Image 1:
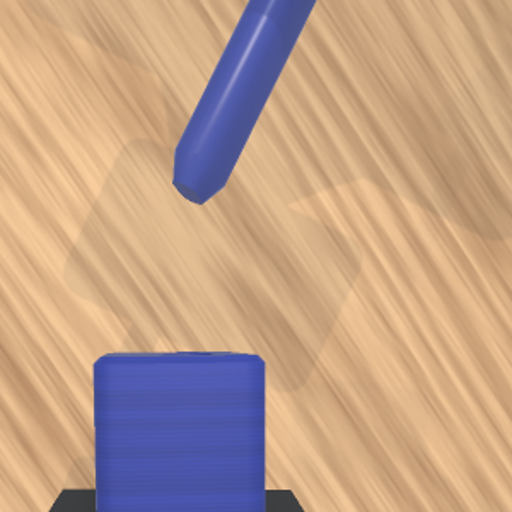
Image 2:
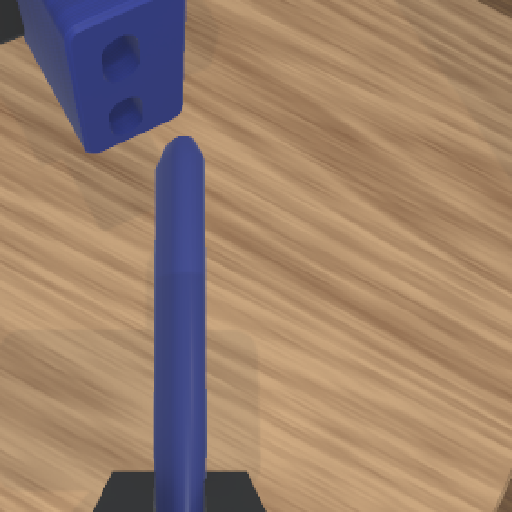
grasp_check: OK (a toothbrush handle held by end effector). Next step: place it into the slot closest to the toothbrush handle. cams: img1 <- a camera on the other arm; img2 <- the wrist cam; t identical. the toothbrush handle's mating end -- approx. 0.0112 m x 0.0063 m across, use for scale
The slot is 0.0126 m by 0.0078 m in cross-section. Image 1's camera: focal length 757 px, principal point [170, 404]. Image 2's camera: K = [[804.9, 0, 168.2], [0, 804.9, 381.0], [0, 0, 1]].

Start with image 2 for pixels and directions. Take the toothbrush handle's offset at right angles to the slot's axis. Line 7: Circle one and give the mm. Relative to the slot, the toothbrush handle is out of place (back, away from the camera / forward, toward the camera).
Forward, toward the camera, 4 mm
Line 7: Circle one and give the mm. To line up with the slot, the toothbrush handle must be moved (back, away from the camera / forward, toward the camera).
Back, away from the camera, 4 mm
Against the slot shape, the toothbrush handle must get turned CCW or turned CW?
CCW
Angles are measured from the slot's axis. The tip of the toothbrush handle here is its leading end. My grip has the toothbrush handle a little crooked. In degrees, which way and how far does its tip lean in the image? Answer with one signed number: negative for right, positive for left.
-27°
